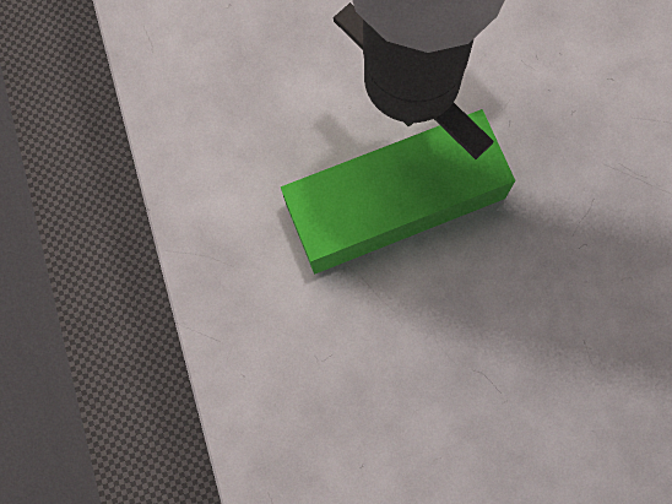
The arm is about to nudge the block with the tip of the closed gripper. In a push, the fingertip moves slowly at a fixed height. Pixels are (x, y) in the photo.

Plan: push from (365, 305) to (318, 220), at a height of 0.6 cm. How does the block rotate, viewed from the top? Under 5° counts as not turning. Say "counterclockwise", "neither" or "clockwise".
clockwise
